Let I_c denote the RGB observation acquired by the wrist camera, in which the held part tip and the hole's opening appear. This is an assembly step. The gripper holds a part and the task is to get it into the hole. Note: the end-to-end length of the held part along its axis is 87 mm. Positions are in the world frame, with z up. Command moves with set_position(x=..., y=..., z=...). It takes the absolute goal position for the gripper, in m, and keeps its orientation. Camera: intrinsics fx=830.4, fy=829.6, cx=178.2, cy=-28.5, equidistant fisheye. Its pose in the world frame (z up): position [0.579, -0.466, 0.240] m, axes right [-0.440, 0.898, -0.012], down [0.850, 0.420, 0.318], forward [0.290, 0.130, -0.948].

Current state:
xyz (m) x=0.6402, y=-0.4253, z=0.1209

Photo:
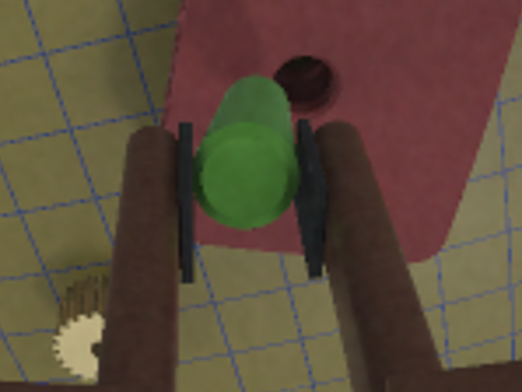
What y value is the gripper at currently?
-0.4253 m
